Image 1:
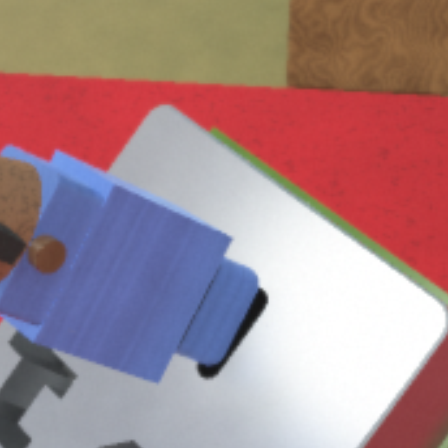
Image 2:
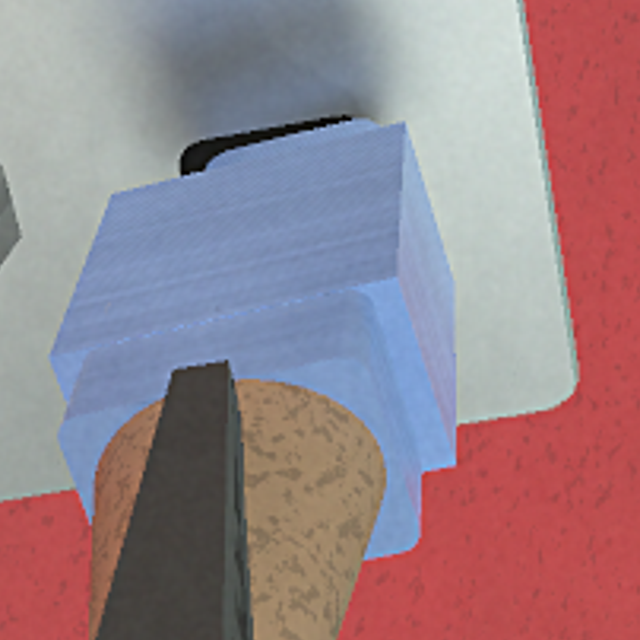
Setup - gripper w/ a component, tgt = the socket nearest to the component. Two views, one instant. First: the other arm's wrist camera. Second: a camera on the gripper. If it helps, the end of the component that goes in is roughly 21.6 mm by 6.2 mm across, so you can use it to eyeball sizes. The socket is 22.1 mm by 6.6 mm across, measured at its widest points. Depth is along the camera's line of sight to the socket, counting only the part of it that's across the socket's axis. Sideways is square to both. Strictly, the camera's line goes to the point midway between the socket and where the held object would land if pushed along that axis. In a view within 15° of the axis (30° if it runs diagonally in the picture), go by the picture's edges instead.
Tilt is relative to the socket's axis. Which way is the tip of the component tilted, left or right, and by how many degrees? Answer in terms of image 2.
Right, 5.9 degrees

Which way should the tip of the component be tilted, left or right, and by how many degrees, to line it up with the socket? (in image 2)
Left, 5.9 degrees

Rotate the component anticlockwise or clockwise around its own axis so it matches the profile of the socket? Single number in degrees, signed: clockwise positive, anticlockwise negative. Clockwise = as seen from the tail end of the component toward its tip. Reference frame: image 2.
6.4

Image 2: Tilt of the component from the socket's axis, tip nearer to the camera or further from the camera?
further

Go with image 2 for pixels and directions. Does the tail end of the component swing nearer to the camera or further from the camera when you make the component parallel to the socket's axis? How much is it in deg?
further, 1.5 deg

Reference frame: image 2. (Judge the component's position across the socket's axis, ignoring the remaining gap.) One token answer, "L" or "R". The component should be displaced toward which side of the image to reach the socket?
L

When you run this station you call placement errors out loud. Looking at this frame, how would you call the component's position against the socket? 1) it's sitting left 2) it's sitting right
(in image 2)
2

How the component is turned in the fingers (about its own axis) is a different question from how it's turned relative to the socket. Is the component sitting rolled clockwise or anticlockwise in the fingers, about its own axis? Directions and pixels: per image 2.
anticlockwise

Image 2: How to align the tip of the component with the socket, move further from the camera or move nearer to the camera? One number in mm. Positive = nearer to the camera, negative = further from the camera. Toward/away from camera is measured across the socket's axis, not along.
-0.6
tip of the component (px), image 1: (231, 317)
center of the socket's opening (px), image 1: (232, 332)
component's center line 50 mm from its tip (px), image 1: (55, 247)
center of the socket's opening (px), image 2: (274, 154)
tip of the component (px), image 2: (297, 158)
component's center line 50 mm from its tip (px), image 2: (254, 395)
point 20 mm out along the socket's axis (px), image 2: (278, 237)
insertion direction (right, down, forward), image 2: [0.00, -0.37, 0.93]
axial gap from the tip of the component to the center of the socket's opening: 2.8 mm
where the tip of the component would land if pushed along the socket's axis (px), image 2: (296, 148)
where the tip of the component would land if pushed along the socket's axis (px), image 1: (238, 322)

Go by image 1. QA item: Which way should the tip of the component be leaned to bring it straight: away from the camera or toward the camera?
The tip should be leaned 3.2° away from the camera.

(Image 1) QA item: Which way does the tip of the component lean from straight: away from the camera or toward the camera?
The tip leans 3.2° toward the camera.
